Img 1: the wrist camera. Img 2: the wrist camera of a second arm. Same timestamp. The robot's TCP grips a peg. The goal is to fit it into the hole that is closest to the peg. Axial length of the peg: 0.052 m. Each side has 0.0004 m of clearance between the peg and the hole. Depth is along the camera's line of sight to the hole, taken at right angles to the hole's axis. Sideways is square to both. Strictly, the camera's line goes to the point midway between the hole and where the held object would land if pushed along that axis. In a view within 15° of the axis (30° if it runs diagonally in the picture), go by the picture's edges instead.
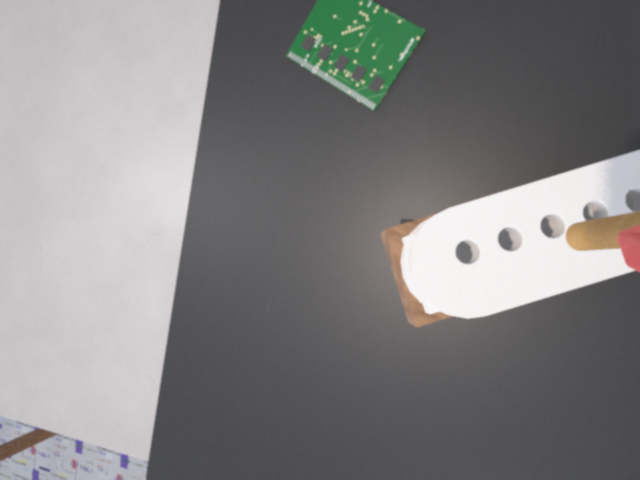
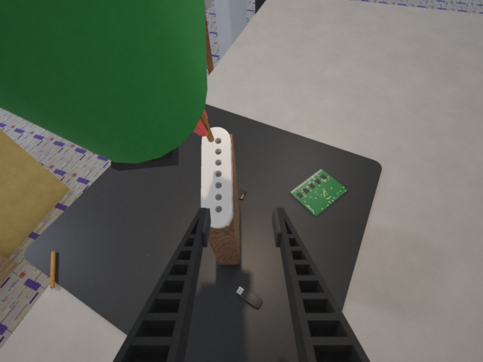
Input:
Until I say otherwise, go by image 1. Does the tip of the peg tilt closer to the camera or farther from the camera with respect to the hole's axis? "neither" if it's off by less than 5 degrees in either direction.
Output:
neither

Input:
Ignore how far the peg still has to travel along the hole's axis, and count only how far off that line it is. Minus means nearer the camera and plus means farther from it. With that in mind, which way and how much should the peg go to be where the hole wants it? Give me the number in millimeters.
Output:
-1 mm

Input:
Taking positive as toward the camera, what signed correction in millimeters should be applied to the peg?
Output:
+1 mm

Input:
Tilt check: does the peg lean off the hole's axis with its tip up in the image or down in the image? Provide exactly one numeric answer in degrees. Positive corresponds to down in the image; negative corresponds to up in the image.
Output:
-1

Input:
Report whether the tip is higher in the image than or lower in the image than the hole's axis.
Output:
lower
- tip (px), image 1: (580, 236)
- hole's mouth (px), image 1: (510, 238)
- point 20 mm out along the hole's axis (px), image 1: (546, 231)
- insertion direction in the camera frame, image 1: [0.03, 0.09, 1.00]
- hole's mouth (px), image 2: (218, 151)
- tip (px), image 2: (211, 139)
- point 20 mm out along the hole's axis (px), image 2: (215, 143)
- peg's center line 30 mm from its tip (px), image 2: (204, 122)
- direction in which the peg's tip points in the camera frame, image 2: [0.05, 0.24, 0.97]
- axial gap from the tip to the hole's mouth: 31 mm
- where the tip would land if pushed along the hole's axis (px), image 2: (216, 152)
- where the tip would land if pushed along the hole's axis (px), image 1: (516, 246)

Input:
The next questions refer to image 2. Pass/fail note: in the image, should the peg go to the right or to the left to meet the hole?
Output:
To the right
